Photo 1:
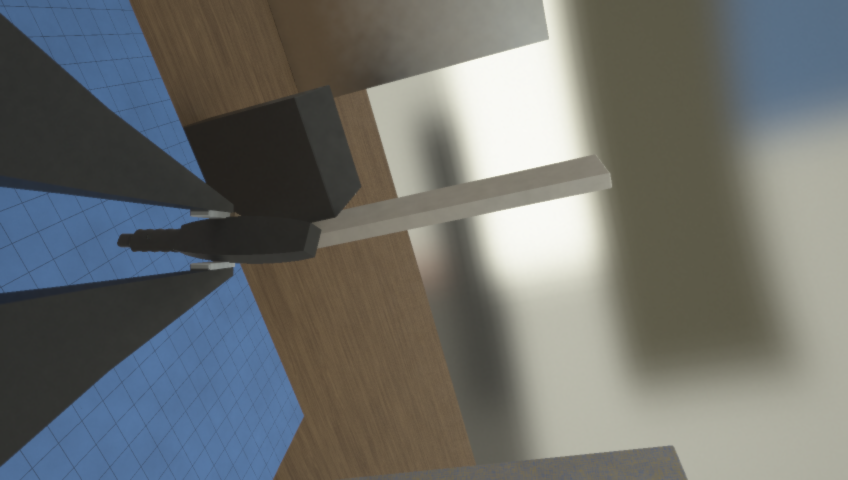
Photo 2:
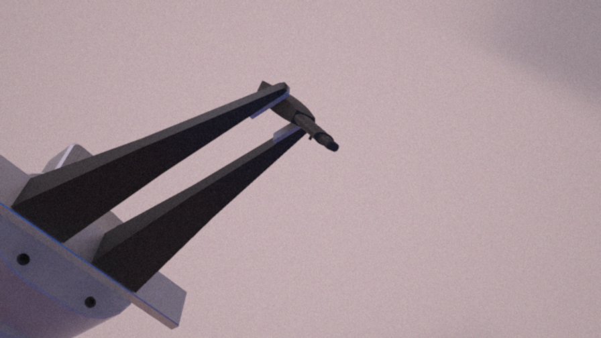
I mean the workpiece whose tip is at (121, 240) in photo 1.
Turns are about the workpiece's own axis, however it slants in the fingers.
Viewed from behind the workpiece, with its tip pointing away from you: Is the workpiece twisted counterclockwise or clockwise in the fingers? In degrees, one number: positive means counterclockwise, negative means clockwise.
-21
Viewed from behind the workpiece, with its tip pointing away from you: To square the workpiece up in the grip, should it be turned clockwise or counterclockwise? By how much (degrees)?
21° counterclockwise
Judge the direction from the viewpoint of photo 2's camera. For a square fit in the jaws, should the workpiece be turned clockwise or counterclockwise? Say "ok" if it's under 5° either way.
Clockwise
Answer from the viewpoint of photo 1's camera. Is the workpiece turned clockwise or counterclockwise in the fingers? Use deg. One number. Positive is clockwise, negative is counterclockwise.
21
